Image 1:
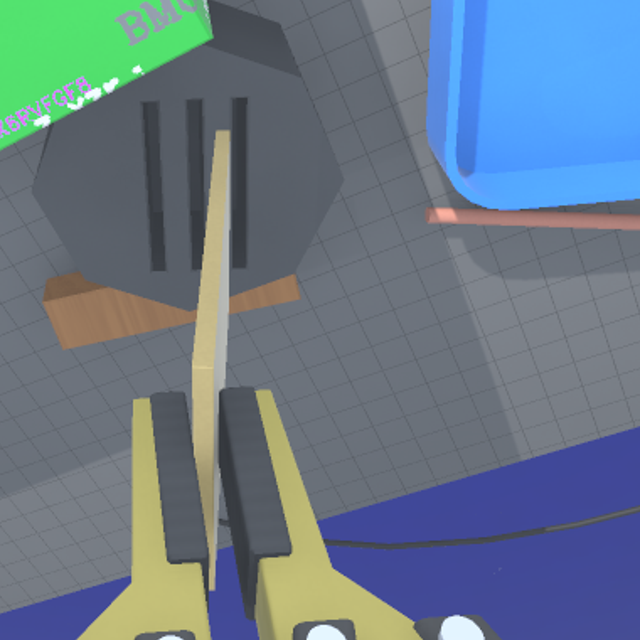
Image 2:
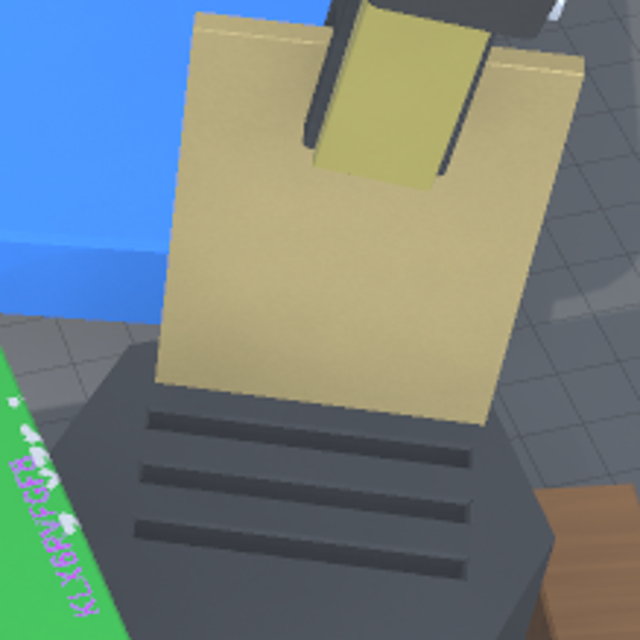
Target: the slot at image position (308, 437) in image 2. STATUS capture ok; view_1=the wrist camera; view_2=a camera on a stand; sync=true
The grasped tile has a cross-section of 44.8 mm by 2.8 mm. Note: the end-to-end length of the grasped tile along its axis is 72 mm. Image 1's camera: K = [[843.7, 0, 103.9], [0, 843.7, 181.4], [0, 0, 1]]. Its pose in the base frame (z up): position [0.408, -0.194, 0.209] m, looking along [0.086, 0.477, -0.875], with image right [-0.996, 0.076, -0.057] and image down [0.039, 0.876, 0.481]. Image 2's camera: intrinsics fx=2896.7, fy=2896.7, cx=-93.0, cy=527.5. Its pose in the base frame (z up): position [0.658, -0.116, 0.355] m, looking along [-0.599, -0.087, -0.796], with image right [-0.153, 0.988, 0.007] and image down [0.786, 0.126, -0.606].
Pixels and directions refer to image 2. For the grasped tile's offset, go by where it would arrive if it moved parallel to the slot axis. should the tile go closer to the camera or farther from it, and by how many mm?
farther from the camera, 4.8 mm
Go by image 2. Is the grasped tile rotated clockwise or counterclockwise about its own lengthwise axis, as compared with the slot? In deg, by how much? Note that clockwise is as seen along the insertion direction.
Clockwise, 1°
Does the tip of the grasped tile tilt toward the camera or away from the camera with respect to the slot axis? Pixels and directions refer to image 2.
Away
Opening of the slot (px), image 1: (239, 189)
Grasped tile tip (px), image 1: (222, 223)
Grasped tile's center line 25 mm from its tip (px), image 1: (218, 292)
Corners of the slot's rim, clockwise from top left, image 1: (232, 99), (247, 98), (246, 269), (232, 270)
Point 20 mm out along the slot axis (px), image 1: (247, 235)
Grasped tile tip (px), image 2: (319, 395)
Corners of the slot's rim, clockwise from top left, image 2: (150, 408), (469, 447), (469, 466), (148, 426)
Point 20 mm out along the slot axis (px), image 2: (325, 344)
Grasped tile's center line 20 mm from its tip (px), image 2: (336, 309)
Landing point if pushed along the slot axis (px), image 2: (306, 463)
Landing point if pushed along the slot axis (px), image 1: (218, 190)
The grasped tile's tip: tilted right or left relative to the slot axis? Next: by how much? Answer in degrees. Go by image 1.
Right, 6°
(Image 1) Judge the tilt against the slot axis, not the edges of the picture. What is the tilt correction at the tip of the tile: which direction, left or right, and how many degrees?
Left, 6°
